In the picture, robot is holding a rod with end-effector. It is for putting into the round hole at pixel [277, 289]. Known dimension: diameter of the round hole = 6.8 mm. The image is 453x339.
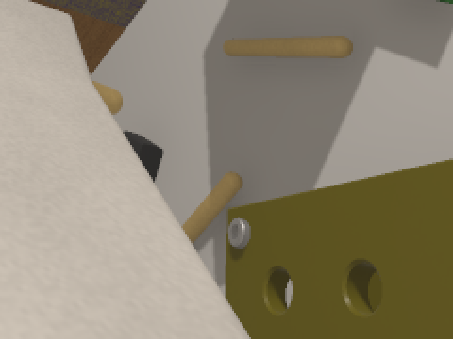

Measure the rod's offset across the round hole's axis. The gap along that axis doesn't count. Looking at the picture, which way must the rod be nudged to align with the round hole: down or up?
Down
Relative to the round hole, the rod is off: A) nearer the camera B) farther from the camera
B
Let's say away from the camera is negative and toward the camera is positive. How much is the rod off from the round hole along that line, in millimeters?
-11.8 mm
